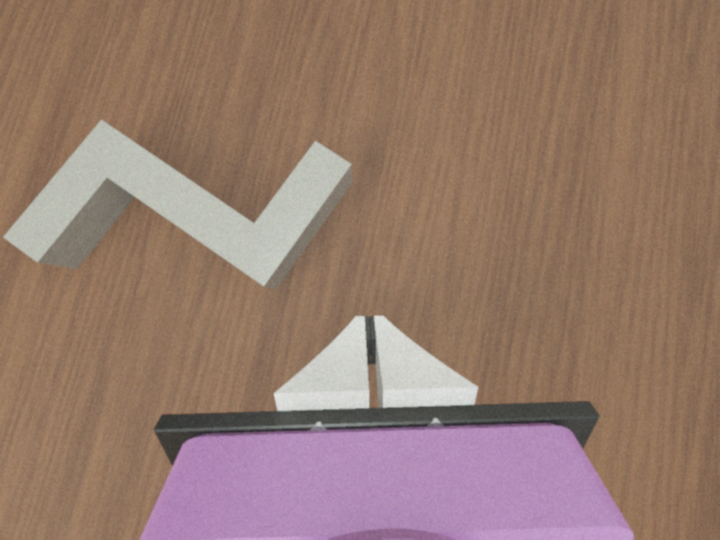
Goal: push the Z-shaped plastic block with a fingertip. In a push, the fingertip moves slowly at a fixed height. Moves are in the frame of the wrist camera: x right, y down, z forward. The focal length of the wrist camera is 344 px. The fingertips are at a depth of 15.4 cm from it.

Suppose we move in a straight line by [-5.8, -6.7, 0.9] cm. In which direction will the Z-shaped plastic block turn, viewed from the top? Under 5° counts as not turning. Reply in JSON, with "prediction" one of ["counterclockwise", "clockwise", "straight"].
{"prediction": "counterclockwise"}

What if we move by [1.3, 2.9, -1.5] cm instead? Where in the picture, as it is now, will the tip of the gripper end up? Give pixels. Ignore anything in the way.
[401, 405]

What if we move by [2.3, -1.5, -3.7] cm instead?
[440, 301]

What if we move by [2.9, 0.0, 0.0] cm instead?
[434, 328]

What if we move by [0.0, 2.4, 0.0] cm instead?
[368, 383]

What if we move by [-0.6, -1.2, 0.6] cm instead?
[356, 299]

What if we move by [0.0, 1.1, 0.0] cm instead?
[369, 353]

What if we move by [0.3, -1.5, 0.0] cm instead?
[375, 295]
